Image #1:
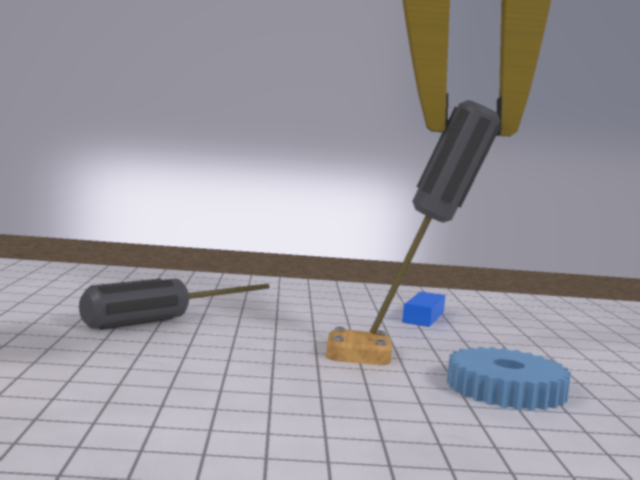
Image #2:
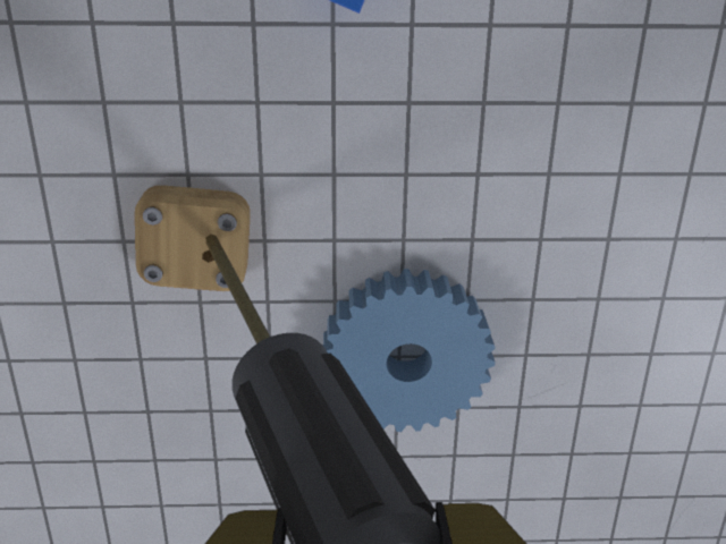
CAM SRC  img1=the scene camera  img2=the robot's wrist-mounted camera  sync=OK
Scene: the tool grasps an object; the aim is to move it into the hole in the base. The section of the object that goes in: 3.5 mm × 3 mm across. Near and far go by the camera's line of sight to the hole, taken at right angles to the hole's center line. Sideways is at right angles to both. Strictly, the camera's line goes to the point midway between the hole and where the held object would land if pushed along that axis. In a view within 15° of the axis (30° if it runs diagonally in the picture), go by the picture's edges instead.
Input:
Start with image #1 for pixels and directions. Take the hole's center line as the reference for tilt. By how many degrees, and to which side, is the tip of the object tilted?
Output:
20.3° to the left

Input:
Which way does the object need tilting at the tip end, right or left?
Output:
Right

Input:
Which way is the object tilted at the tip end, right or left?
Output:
Left

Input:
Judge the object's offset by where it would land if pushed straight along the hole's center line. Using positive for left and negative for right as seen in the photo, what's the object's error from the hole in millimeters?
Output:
-1 mm

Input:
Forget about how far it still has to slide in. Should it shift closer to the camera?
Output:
Yes
